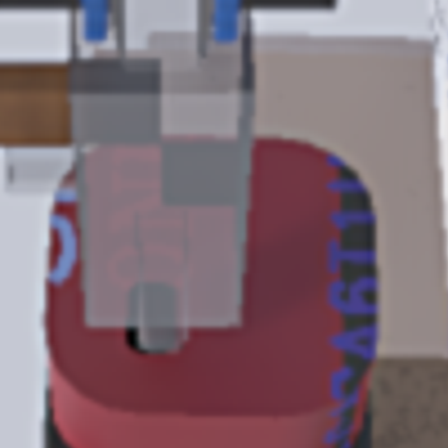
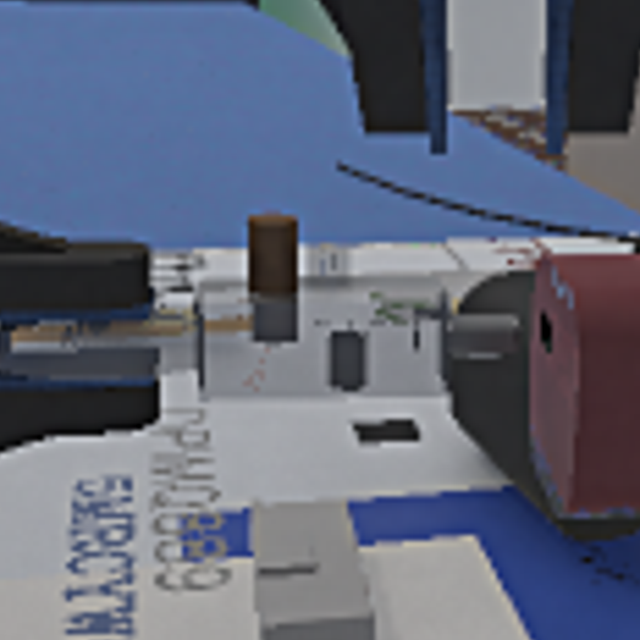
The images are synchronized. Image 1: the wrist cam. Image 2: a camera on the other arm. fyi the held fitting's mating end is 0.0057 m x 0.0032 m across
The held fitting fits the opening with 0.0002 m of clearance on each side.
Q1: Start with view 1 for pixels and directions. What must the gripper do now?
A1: Twist the held fitting 3° clockwise, as seen from its rear end. Move the held fitting 1 mm left and 2 mm to the far side. Then slide it straight in.
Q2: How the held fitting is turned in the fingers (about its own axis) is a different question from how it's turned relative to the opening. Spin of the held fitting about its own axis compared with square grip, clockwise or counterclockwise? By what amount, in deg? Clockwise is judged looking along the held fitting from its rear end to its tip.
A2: counterclockwise, 1°
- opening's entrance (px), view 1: [151, 317]
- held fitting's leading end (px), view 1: [161, 318]
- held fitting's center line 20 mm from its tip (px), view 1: [161, 155]
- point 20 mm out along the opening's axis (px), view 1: [149, 157]
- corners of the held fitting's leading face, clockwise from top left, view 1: [139, 285], [183, 284], [185, 352], [139, 353]
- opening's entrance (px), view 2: [545, 332]
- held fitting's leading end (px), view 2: [516, 334]
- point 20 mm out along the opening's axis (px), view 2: [355, 334]
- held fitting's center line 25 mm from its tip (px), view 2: [279, 337]
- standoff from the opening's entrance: 3 mm
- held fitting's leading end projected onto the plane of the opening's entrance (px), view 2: [542, 333]
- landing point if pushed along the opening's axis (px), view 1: [161, 338]
